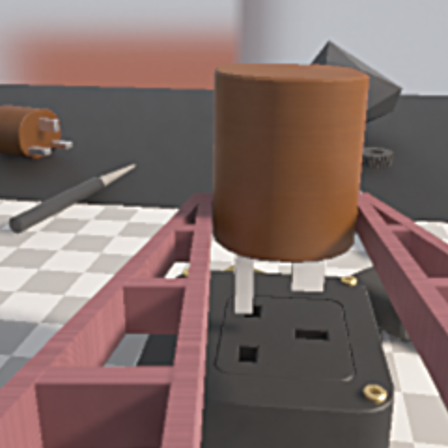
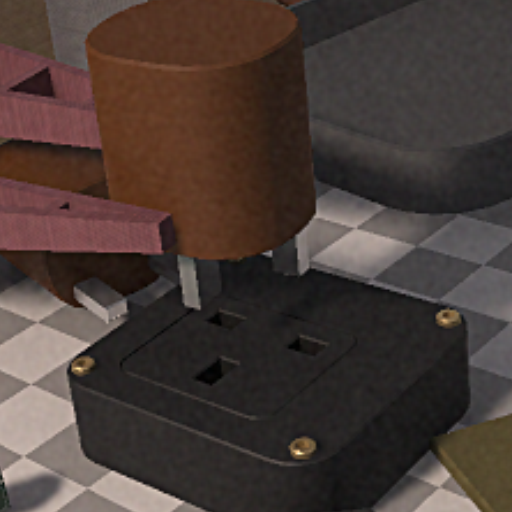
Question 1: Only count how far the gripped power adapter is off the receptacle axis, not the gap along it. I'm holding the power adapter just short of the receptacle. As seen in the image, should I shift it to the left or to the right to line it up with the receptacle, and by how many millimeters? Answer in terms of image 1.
To the right, 2.1 mm
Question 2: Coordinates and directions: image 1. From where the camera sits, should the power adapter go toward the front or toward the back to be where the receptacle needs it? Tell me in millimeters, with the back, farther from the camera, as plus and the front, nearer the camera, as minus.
+3.5 mm
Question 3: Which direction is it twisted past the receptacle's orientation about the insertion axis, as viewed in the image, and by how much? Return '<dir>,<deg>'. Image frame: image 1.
counterclockwise,6
